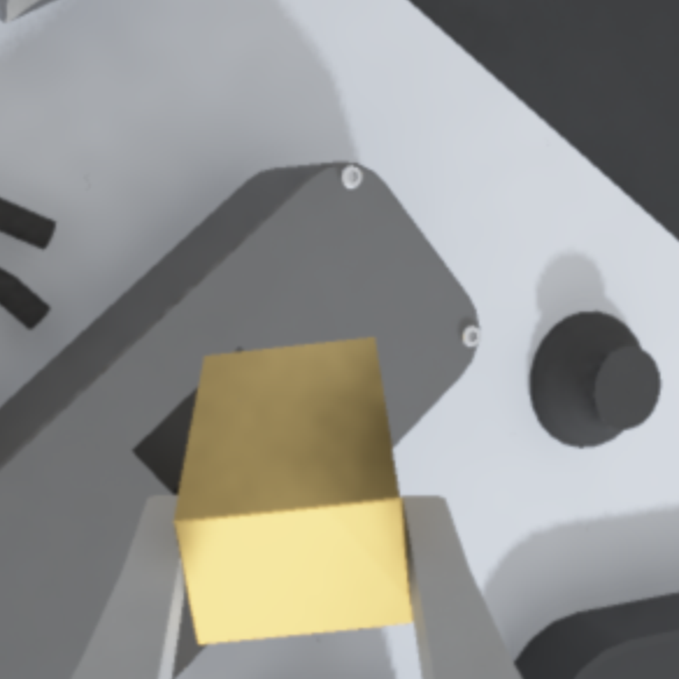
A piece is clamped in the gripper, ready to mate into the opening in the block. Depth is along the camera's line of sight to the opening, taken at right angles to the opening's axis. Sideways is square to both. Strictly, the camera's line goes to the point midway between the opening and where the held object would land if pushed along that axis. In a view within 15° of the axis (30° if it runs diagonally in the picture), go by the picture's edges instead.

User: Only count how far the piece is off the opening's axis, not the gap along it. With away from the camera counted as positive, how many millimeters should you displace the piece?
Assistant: 6 mm

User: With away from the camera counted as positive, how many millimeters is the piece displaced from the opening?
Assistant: -6 mm

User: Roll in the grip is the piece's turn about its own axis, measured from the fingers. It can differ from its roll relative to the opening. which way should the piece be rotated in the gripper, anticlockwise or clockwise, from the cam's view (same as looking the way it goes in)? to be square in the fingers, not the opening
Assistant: clockwise

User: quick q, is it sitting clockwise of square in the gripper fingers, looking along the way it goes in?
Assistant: no

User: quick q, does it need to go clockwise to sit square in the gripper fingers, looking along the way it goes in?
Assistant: yes

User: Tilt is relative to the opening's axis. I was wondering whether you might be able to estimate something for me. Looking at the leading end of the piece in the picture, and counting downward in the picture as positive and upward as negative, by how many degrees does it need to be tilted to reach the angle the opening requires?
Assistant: +27°

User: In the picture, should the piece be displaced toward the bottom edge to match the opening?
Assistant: Yes

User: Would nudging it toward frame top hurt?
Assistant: Yes

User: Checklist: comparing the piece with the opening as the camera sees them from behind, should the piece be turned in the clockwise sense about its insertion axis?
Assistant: No

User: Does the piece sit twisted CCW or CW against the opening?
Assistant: It sits twisted 30° CW.

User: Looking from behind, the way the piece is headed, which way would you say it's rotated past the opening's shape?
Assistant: Clockwise.

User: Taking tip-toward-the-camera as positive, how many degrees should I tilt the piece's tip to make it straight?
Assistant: 13 degrees
